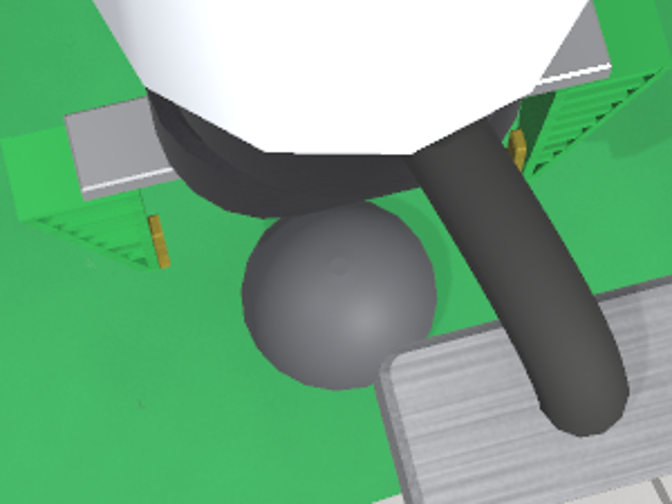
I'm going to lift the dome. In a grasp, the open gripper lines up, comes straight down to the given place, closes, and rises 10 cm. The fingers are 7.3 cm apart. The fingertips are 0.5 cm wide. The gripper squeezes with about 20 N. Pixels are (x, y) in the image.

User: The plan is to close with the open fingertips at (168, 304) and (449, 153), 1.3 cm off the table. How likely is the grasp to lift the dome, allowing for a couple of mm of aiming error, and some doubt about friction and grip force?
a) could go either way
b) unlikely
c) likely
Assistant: b
